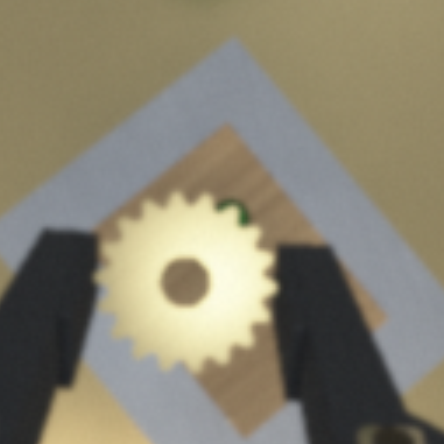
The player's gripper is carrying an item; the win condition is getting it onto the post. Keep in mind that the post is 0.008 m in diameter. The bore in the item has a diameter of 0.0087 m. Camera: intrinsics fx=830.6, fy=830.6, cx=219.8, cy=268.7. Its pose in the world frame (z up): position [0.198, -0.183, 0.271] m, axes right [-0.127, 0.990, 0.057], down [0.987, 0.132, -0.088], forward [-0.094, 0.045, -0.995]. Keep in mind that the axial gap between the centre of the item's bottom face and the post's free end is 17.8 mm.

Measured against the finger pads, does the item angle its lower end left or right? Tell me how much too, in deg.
0°

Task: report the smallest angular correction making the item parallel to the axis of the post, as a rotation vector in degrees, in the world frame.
[-1, -1, 0]

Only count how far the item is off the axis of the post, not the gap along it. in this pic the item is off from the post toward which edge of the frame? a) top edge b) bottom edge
b

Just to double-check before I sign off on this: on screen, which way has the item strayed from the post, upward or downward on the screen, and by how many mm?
Downward, 14.7 mm

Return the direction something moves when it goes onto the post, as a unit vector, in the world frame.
[0.00, 0.00, -1.00]

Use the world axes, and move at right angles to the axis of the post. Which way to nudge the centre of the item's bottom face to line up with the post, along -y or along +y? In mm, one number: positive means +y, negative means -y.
+7.3

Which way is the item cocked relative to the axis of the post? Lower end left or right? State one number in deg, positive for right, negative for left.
+1

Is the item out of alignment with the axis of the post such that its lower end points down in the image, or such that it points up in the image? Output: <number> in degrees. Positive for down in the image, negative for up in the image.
-1
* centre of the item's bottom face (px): (185,285)
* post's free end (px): (230,217)
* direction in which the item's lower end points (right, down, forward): [-0.05, 0.08, 1.00]
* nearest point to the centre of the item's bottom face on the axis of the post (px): (237,203)
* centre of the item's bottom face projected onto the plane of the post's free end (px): (184,291)
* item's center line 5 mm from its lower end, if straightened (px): (186,283)
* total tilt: 1°
